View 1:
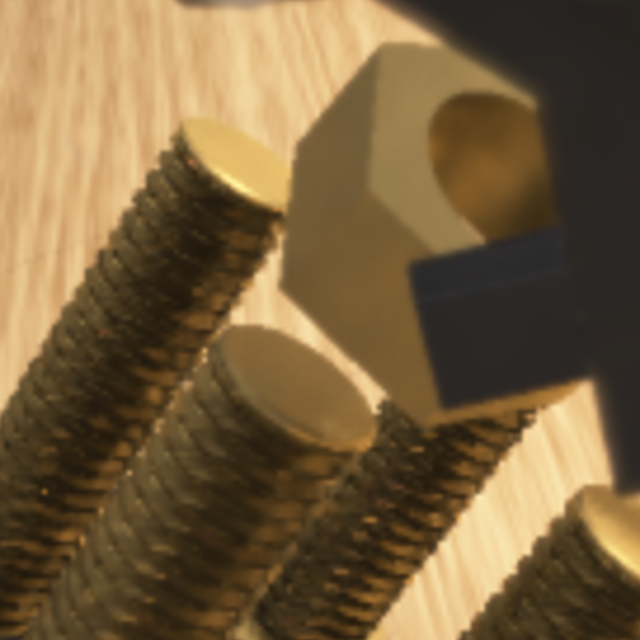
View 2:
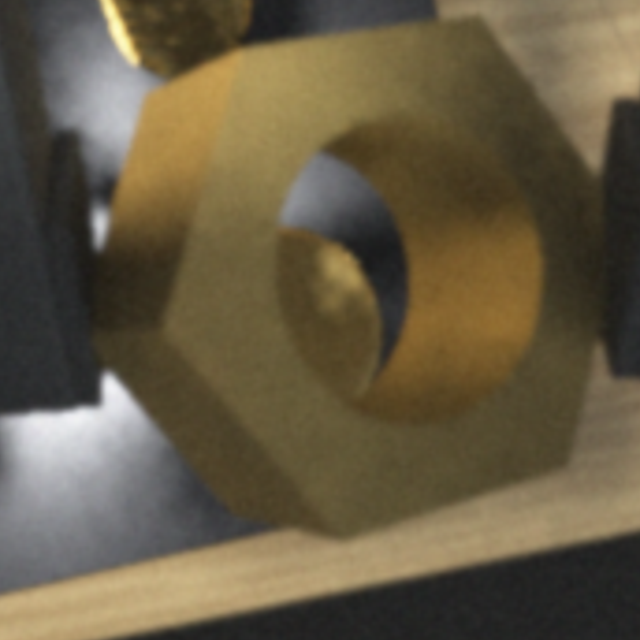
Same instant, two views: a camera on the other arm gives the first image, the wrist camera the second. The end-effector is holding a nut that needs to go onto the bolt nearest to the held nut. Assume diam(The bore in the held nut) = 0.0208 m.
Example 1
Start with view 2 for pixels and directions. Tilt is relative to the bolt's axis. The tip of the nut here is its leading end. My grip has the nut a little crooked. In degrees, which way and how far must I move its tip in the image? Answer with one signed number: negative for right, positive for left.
-24.5°
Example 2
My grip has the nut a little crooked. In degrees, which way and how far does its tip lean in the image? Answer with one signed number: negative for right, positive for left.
24.5°
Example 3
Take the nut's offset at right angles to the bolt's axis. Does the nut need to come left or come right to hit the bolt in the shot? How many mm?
Left, 1 mm
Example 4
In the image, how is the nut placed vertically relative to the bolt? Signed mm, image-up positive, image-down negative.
+4 mm
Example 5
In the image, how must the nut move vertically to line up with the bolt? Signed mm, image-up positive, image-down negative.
-4 mm
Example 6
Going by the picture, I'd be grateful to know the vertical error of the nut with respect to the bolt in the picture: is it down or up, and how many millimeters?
Up, 4 mm
